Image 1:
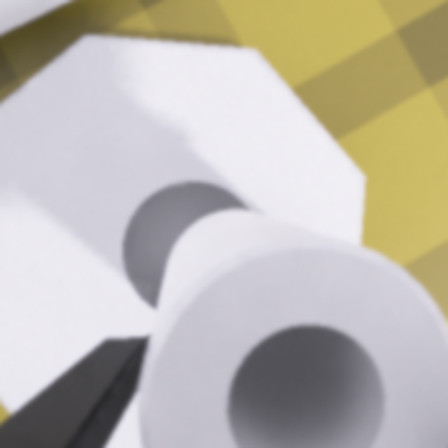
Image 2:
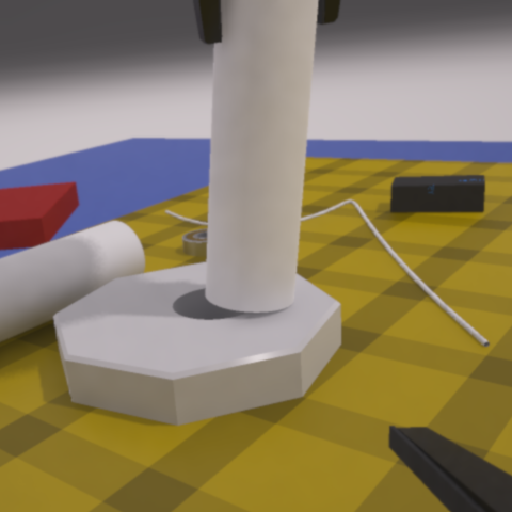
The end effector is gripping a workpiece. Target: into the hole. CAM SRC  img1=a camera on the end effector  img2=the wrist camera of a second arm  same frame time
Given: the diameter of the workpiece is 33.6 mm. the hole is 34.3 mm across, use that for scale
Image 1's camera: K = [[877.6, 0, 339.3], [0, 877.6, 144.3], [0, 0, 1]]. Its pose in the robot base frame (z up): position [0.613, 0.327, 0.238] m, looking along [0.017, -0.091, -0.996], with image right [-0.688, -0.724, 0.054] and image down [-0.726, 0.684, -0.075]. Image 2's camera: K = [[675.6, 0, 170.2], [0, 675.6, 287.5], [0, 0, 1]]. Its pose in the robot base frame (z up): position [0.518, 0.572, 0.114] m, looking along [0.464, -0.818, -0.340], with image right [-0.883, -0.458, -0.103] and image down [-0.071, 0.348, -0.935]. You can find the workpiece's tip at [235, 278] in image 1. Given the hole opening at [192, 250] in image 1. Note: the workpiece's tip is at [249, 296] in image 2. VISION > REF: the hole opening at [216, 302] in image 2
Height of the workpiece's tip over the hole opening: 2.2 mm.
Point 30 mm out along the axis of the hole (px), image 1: [176, 256]
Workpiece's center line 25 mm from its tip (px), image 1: [242, 290]
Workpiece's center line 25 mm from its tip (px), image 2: [253, 232]
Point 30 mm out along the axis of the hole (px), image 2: [210, 227]
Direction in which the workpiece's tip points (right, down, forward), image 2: [-0.02, 0.95, 0.32]
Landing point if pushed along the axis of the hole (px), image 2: [249, 301]
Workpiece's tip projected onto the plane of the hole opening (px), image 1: [236, 278]
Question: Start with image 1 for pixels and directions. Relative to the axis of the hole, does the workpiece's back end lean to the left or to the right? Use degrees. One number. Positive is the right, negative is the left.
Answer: 7
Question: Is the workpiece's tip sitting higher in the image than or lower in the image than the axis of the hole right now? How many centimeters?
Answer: 0.69 cm lower
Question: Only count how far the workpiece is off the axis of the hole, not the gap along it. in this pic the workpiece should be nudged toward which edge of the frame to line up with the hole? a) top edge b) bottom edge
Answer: a
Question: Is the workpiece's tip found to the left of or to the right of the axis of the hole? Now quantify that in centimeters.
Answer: 1.09 cm right
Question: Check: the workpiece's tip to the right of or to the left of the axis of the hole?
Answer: Right
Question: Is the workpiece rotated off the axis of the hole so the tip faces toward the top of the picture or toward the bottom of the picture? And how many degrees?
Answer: 1° up
